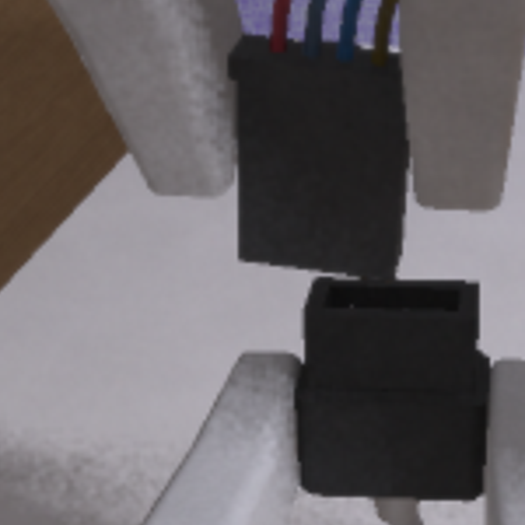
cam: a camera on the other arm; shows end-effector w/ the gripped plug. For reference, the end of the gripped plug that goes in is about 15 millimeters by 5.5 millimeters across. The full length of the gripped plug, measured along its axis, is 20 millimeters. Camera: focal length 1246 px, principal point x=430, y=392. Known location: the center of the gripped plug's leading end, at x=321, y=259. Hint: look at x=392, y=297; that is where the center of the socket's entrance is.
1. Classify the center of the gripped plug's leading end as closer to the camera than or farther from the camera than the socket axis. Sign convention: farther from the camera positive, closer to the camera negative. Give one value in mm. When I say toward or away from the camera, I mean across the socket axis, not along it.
-16
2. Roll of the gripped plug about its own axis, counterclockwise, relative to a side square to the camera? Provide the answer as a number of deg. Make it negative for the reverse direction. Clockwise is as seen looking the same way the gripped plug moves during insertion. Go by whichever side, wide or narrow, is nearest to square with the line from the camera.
-11
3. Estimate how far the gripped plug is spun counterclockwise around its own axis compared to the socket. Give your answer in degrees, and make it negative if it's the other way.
-3
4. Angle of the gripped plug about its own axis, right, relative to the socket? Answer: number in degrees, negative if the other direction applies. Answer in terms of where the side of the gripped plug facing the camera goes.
-3
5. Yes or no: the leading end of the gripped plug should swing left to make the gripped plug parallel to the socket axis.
no
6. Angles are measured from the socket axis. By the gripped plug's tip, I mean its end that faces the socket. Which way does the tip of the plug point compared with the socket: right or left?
Left
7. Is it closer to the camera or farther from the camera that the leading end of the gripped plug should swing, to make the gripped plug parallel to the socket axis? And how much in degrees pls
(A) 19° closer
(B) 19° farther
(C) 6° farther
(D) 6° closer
D
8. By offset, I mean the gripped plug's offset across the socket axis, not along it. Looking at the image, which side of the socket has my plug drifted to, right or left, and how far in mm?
Left, 7 mm
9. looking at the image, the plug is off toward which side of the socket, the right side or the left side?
the left side
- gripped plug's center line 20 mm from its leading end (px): x=327, y=60
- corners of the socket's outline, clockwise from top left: x=329, y=285, x=460, y=288, x=458, y=311, x=322, y=307
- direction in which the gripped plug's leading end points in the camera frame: [-0.08, 0.81, 0.58]
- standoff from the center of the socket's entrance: 12 mm
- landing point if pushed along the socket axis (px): x=327, y=369
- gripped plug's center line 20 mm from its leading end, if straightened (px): x=310, y=52
